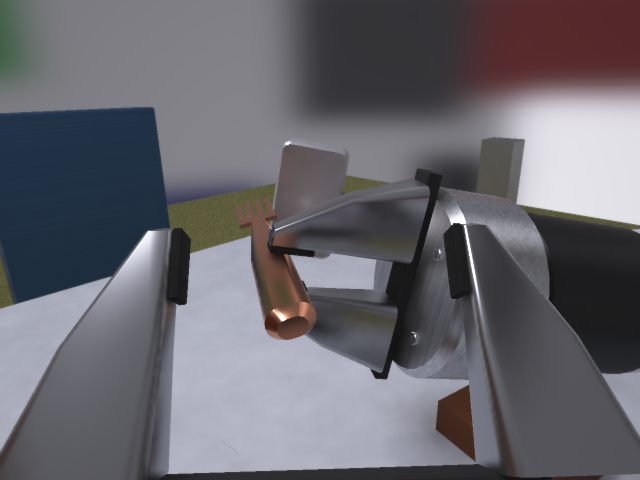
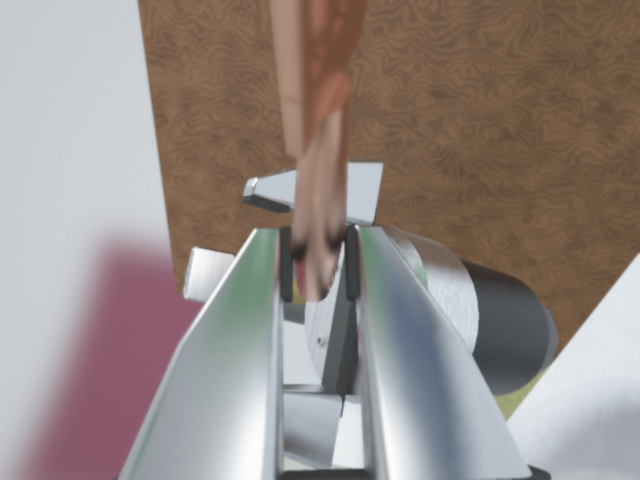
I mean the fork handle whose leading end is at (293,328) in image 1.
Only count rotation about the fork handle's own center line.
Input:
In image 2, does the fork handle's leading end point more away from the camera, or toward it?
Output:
away

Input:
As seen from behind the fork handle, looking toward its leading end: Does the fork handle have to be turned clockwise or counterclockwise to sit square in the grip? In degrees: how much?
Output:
23.6° counterclockwise
